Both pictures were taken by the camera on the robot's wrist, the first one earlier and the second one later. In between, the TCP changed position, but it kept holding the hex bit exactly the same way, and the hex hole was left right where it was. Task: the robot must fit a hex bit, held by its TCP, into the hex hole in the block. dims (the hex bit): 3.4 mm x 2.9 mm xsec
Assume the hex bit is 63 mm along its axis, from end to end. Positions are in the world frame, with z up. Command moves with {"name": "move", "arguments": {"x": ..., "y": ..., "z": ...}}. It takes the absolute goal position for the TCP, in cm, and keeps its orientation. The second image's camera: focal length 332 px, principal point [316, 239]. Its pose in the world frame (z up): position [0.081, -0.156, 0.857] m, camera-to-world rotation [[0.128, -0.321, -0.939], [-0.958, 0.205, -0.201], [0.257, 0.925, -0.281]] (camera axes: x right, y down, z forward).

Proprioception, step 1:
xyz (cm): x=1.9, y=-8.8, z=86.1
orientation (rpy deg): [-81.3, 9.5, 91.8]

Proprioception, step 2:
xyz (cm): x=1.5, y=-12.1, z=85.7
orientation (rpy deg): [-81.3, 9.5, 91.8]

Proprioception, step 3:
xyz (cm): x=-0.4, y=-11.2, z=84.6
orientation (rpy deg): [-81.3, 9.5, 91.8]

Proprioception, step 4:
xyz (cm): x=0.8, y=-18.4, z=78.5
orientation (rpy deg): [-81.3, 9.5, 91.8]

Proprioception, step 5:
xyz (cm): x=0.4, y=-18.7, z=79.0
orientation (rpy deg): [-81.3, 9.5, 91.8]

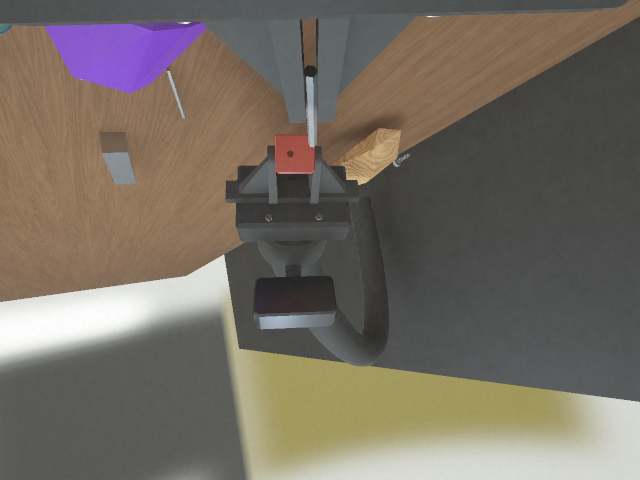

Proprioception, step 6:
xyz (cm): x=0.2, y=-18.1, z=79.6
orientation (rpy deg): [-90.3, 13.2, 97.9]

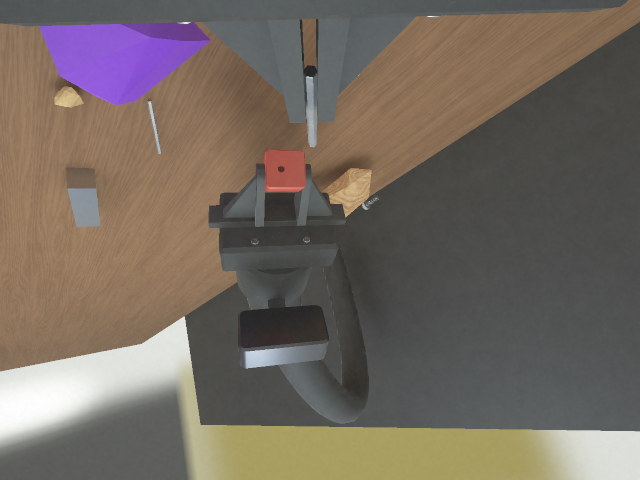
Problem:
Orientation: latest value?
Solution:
[-90.3, 13.2, 97.9]

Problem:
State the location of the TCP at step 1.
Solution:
x=1.9, y=-8.8, z=86.1

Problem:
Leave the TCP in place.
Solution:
{"name": "move", "arguments": {"x": 0.2, "y": -18.1, "z": 79.6}}

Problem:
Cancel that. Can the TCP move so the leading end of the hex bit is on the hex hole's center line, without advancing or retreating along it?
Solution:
{"name": "move", "arguments": {"x": 0.2, "y": -17.2, "z": 79.7}}
